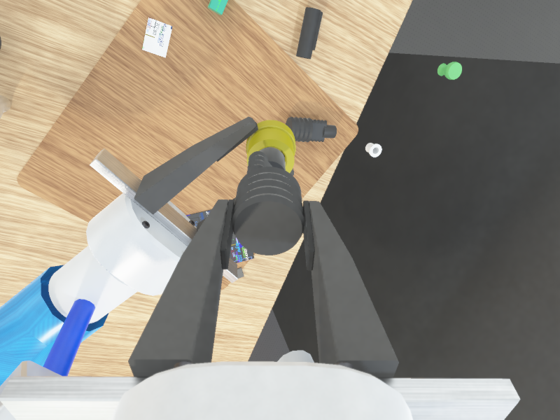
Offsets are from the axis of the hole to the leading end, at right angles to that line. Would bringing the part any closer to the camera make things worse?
Yes

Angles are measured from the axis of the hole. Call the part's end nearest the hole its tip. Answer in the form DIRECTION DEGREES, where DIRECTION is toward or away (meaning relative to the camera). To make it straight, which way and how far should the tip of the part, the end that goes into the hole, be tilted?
toward 2

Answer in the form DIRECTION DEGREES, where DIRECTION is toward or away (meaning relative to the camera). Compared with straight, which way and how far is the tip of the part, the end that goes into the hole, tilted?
away 2

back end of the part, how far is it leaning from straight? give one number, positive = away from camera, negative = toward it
-2°
